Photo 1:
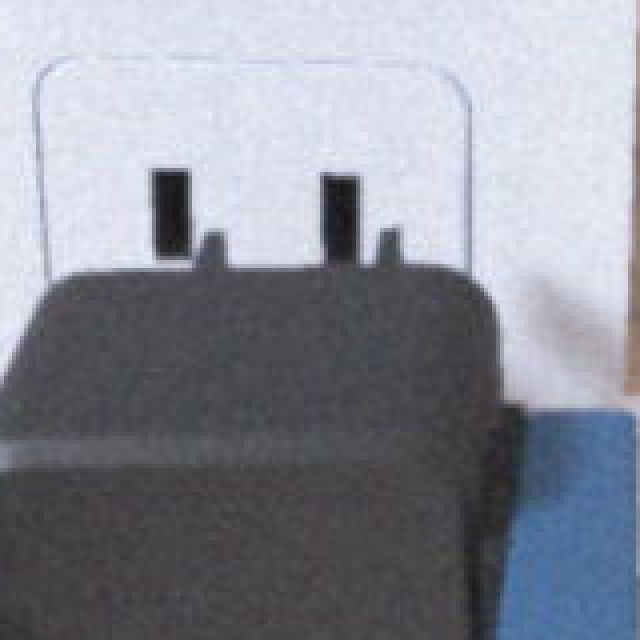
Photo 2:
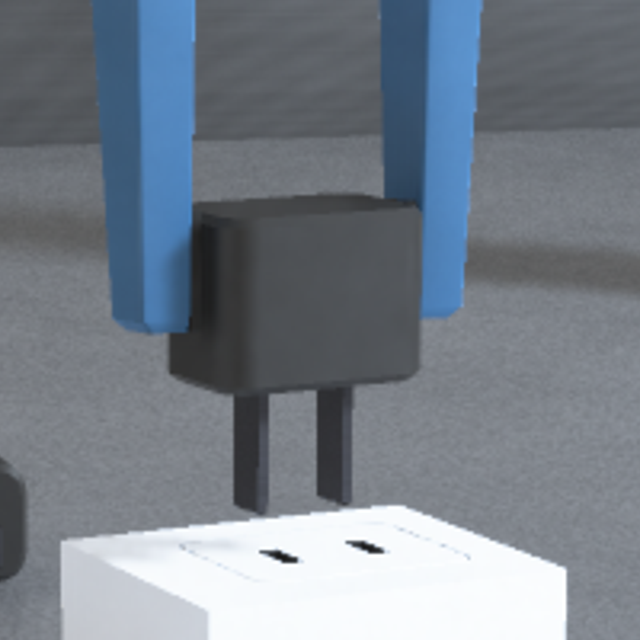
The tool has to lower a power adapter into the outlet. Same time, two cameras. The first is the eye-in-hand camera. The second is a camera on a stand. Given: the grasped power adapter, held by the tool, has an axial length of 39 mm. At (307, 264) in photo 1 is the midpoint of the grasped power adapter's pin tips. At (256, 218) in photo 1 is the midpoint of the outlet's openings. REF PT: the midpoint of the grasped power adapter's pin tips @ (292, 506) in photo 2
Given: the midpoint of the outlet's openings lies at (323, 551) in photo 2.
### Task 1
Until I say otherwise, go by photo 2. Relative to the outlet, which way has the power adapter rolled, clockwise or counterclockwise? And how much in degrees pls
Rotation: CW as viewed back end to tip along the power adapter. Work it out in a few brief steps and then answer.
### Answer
Across its tip, its midline runs from (245, 511) to (338, 500)
Matched to the outlet, that would run from (243, 510) to (340, 501)
So it's rolled about 3° counterclockwise
Final answer: 3° counterclockwise

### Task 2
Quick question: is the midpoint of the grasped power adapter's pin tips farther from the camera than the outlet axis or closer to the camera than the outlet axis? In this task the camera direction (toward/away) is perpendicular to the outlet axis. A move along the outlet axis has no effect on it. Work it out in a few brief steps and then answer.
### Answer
Photo 2: tip at (292, 506), outlet at (323, 551)
Photo 1: tip at (307, 264), outlet at (256, 218)
Let g be the gap along the axis, d the offset away from photo 2's camera, and s the offset to the right in photo 2
s ≈ -4.2 mm
In photo 2 it looks 5.9 mm out along the axis: 0.97 g + 0.22 d = 5.9
In photo 1 it looks 2.2 mm out along the axis: 0.48 g + 0.86 d - 0.18 s = 2.2
Solving: g = 6.5 mm, d = -2.0 mm
Final answer: closer

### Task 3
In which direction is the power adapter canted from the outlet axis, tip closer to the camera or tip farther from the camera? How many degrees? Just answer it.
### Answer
0°

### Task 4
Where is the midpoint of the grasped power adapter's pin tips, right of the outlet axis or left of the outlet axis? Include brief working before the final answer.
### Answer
Tip at (292, 506), outlet at (323, 551)
Gap along the axis ≈ 6.5 mm
Pushed straight in, it lands at (291, 554)
Its miss has a component of 32.2 px left
Scale that way ≈ 7.66 px/mm
Offset = 32.2 / 7.66 = 4.2 mm
Final answer: left

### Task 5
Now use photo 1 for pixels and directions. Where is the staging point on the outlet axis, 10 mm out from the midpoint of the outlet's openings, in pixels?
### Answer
(236, 282)

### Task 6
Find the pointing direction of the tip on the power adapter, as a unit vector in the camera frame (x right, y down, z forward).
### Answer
[-0.02, -0.38, 0.92]

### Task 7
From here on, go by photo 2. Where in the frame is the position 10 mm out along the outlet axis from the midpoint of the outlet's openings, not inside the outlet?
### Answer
(324, 476)

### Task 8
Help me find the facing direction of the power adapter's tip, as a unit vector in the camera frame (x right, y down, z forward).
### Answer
[-0.01, 0.99, 0.17]

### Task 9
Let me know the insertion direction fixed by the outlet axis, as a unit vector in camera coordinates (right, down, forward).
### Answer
[-0.01, 0.99, 0.17]

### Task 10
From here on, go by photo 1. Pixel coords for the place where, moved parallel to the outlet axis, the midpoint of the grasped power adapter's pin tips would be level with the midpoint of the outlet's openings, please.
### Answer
(317, 224)

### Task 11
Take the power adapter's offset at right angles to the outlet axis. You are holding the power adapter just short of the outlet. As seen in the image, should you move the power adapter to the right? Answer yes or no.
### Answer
No

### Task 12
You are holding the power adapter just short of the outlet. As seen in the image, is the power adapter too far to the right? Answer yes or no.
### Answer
Yes
